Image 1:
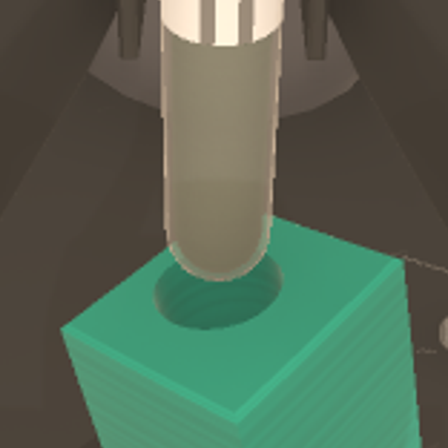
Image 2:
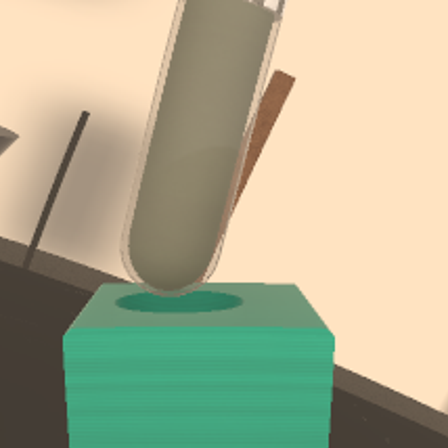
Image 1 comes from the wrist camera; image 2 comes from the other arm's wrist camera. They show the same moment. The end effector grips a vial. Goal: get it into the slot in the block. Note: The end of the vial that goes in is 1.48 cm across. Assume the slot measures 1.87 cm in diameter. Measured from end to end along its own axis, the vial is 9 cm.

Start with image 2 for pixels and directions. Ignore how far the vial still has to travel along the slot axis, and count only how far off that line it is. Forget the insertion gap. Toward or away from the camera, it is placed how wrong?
Too far away from the camera

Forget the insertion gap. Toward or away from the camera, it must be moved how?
Toward the camera

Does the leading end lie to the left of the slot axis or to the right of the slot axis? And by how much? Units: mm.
Left, 2.9 mm

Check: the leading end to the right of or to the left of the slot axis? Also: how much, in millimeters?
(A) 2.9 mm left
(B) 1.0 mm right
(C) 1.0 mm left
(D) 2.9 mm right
A

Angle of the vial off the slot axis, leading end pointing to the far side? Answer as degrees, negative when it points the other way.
0
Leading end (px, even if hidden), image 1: (217, 264)
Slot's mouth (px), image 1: (217, 286)
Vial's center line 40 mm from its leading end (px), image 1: (221, 40)
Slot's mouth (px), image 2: (179, 300)
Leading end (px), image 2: (159, 293)
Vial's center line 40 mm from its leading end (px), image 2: (223, 34)
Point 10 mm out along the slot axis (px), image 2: (178, 232)
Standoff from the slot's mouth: 0.4 mm
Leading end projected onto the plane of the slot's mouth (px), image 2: (159, 296)
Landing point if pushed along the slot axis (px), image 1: (218, 266)
